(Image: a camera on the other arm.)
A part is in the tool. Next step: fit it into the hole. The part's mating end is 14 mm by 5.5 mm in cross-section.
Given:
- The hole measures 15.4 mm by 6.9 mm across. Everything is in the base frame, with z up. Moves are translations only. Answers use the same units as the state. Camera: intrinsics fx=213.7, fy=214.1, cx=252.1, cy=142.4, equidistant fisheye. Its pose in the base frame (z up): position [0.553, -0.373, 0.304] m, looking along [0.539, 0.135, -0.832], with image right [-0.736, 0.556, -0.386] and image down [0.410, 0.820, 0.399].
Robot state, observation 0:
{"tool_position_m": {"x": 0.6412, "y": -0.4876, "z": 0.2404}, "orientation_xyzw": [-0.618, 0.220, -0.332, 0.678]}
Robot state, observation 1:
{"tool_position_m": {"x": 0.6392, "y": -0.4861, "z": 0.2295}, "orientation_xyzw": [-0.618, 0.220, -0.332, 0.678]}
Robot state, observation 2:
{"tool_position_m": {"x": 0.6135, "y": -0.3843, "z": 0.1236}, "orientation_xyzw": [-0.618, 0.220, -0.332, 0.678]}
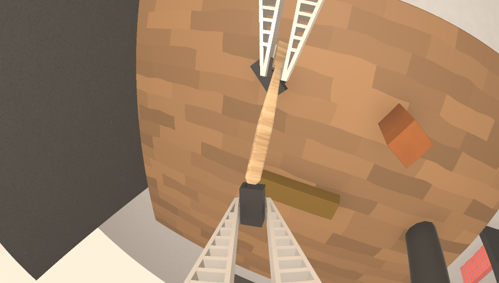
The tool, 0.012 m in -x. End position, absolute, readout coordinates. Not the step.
{"x": 0.6015, "y": -0.3843, "z": 0.1236}
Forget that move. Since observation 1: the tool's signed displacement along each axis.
{"x": -0.0257, "y": 0.1018, "z": -0.1059}
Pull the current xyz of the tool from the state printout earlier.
{"x": 0.6135, "y": -0.3843, "z": 0.1236}
